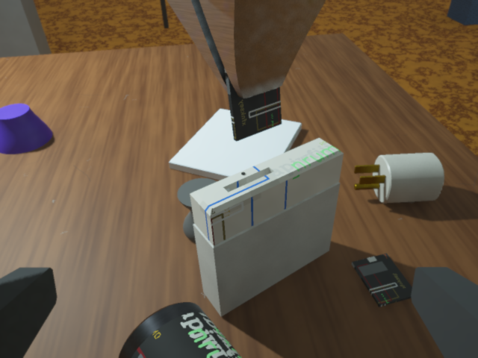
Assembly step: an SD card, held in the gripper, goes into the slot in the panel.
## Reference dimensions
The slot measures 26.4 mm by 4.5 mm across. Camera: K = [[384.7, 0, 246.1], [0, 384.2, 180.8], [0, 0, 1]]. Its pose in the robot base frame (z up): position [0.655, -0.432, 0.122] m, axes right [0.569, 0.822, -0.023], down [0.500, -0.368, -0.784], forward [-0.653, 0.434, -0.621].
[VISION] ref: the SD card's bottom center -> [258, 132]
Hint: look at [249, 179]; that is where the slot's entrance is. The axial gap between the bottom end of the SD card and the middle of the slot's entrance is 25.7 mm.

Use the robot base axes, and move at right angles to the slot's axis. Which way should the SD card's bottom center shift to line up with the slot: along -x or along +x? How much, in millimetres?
-x, 2.8 mm
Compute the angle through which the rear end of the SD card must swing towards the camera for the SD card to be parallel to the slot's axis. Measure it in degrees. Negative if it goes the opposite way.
7
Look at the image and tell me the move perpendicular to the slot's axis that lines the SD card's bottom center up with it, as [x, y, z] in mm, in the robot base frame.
[-2.8, -3.4, 0.0]
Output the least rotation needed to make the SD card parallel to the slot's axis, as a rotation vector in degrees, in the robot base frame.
[0, 8, 0]
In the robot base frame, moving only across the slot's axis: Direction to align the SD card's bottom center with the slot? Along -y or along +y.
-y
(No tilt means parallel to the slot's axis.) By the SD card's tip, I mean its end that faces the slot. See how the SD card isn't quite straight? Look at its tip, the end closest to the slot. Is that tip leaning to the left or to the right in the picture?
Right
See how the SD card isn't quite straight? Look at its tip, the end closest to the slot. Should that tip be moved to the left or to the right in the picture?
Left
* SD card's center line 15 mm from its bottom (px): [255, 98]
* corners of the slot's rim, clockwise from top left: [222, 187], [268, 167], [274, 171], [228, 192]
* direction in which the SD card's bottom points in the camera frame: [0.10, 0.85, 0.52]
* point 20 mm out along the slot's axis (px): [248, 143]
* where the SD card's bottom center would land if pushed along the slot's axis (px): [258, 179]
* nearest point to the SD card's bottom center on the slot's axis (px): [248, 131]
